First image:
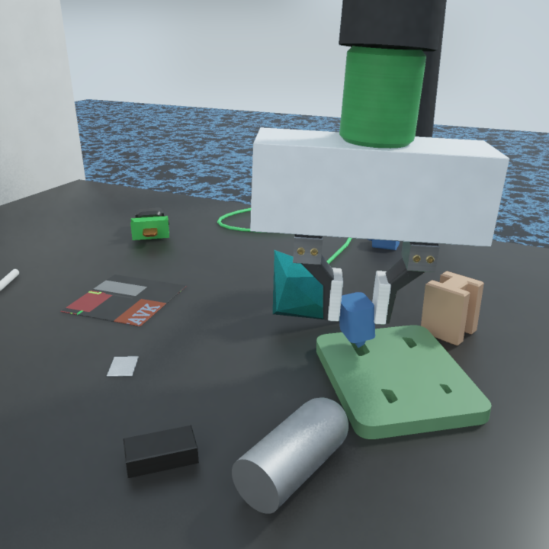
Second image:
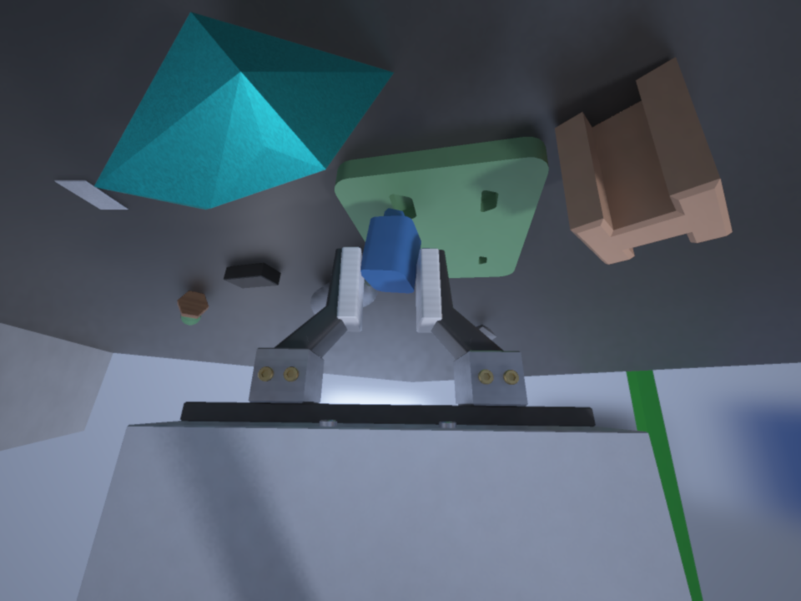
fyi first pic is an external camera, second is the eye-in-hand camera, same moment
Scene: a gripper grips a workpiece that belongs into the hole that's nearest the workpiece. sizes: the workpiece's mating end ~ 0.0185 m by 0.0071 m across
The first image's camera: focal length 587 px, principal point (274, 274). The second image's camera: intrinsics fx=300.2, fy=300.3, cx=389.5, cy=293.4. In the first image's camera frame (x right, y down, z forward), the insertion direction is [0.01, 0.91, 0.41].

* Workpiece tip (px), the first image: (357, 341)
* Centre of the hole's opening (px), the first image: (360, 347)
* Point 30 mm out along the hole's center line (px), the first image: (362, 308)
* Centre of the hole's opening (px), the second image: (404, 208)
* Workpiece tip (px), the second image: (399, 218)
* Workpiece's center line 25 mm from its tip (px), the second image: (389, 271)
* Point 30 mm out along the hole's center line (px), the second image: (400, 271)
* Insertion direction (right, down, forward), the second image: [0.07, -0.94, 0.33]
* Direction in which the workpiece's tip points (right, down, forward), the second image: [0.17, -0.94, 0.31]
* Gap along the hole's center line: 5 mm
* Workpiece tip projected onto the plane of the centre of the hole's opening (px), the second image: (399, 208)
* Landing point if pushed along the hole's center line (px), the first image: (357, 347)
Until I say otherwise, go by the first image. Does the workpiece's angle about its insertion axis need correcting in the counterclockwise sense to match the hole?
No.
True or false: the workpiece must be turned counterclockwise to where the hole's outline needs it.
False
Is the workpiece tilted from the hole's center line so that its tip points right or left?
Right
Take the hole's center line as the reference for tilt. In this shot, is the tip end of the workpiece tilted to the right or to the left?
It's tilted to the right.
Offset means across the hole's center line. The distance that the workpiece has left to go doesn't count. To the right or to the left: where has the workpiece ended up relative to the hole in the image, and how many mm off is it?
To the left, 2 mm
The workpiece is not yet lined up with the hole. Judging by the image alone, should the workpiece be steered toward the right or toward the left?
Toward the right
